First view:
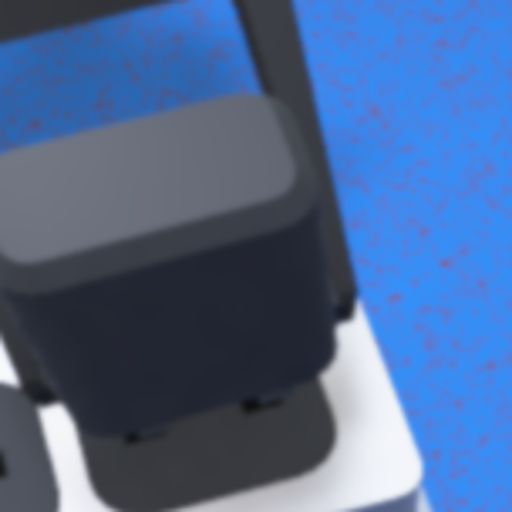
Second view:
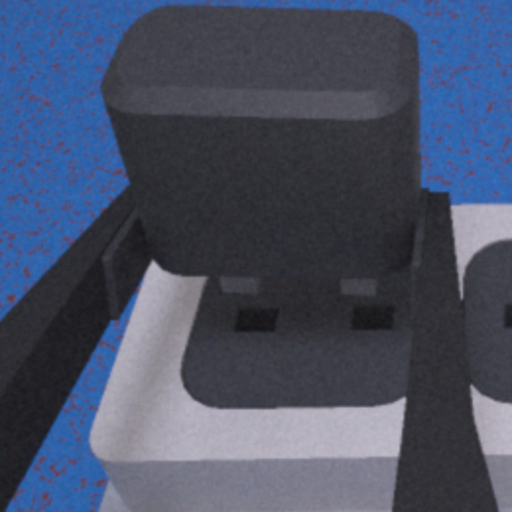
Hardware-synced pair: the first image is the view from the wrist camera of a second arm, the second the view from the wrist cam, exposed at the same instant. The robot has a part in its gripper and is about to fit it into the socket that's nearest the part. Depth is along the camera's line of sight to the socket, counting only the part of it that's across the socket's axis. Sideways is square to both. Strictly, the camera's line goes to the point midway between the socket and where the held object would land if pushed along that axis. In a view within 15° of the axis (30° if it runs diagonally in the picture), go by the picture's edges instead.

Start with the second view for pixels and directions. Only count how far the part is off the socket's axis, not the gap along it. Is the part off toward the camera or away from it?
away

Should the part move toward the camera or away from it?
toward

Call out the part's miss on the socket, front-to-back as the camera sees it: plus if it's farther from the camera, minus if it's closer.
+3.9 mm

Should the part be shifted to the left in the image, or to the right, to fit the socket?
It should be shifted to the right.

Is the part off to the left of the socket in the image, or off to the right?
It's off to the left.

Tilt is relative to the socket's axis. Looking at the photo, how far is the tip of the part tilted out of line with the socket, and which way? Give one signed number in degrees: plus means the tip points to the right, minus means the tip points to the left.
-3°

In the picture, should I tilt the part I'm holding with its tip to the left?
No
